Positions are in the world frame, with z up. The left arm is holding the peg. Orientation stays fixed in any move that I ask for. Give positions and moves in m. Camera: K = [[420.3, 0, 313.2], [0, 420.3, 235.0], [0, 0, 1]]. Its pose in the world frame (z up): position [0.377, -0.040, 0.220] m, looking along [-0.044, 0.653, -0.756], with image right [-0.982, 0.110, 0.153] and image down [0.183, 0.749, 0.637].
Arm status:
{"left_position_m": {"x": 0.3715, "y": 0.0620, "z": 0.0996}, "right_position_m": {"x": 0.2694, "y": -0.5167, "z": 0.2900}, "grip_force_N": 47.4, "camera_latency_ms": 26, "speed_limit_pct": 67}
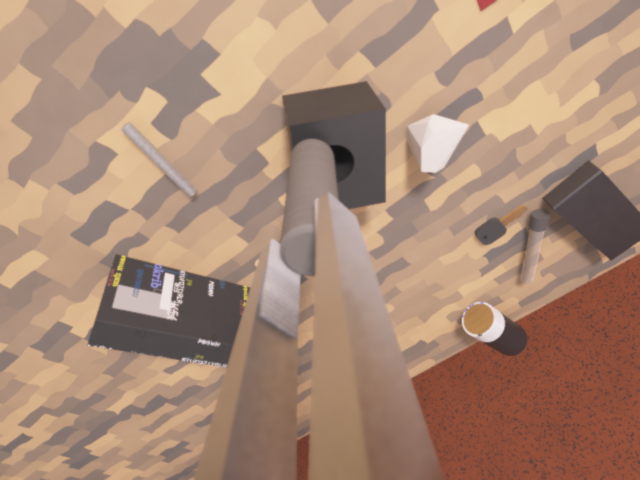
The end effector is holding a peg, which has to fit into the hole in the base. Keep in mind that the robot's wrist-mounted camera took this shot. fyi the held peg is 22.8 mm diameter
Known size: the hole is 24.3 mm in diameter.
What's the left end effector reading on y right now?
0.0620 m

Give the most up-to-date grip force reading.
47.4 N
